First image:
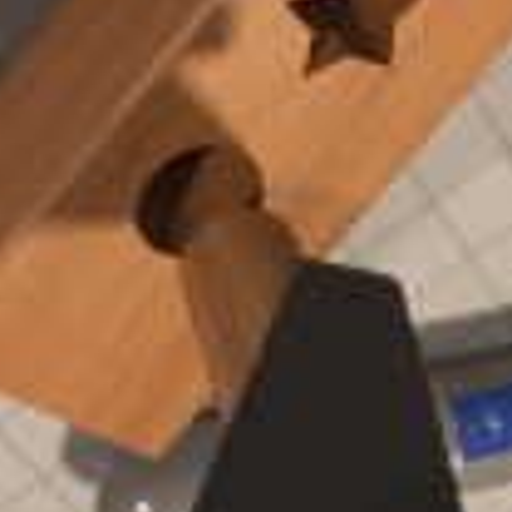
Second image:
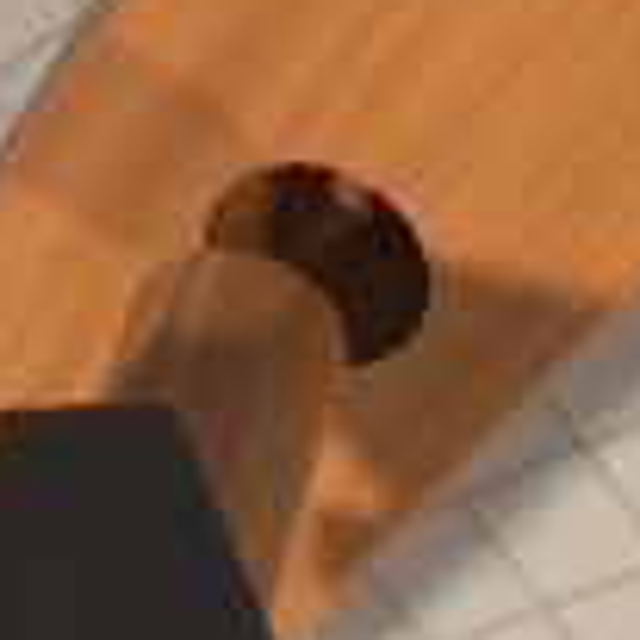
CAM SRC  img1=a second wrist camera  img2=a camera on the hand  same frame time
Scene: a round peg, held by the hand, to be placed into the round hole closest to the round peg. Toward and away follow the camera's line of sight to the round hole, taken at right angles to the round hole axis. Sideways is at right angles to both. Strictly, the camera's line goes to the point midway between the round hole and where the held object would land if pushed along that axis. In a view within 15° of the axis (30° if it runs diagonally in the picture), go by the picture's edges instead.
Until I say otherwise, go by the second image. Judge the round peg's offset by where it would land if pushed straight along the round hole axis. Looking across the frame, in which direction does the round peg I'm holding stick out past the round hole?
To the left.

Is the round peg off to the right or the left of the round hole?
It's off to the left.

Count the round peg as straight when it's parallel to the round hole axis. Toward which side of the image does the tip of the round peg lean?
Left

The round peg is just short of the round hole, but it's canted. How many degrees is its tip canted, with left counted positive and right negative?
+10°
